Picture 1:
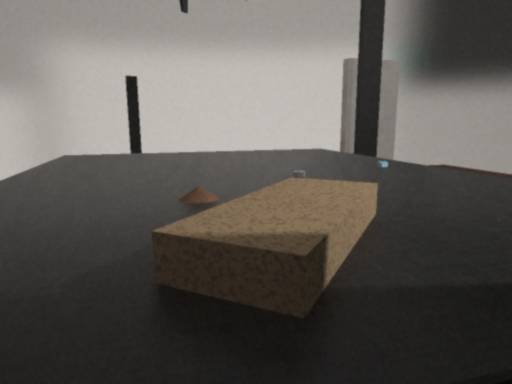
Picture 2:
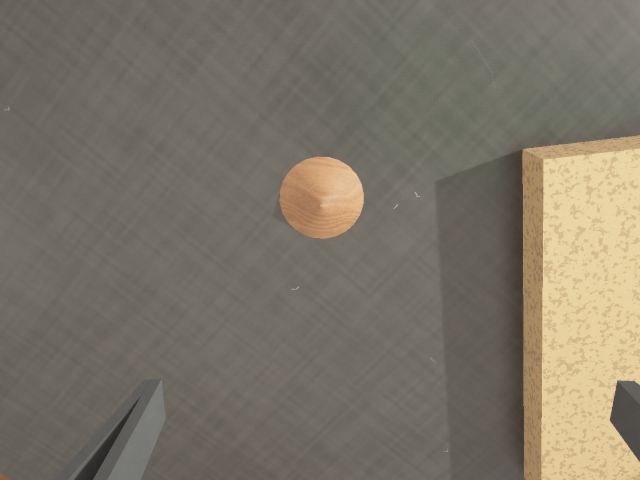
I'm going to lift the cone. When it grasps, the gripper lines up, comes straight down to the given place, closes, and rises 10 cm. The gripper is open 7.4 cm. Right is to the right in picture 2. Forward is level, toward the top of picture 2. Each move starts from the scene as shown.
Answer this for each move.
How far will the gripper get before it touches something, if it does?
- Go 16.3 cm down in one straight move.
All the way
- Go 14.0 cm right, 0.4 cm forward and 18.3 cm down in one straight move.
About 21.3 cm
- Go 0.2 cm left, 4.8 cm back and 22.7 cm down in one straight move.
About 20.2 cm
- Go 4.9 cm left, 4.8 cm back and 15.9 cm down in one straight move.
All the way
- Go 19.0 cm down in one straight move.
All the way
